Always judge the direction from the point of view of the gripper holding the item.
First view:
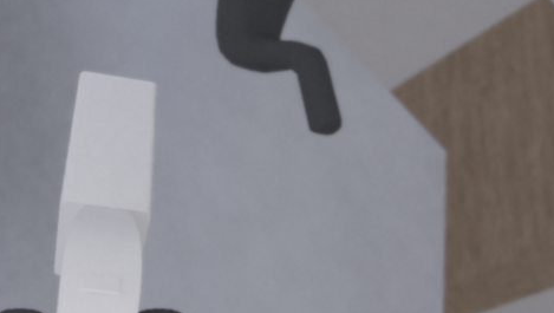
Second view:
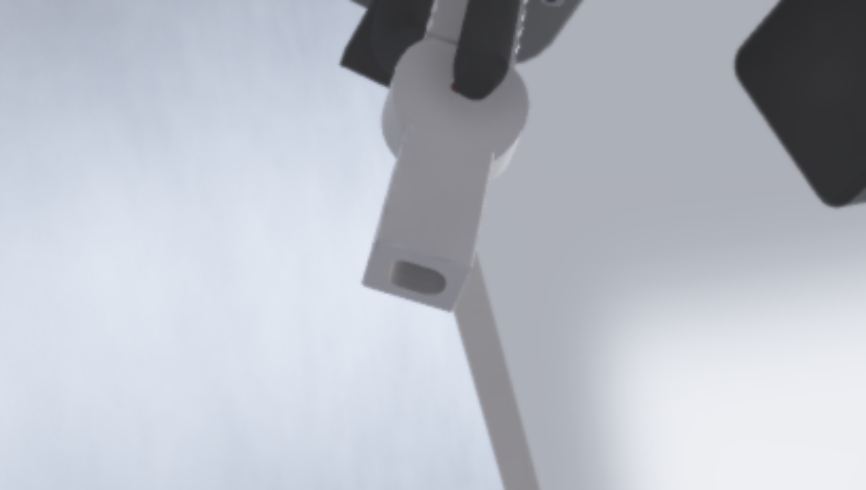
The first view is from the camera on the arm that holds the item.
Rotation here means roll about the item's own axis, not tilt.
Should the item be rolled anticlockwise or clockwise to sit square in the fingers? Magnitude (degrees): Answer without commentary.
anticlockwise, 10°
